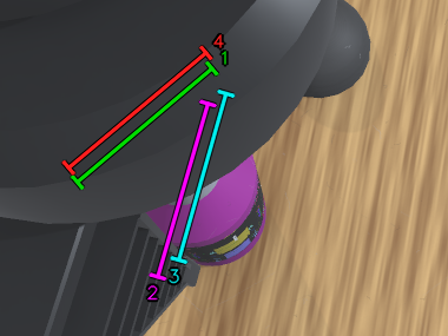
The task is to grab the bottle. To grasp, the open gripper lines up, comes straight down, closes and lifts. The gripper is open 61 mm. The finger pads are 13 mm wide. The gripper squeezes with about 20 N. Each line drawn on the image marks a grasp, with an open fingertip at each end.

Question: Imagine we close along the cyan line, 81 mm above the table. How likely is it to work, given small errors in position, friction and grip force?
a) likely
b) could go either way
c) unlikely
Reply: a
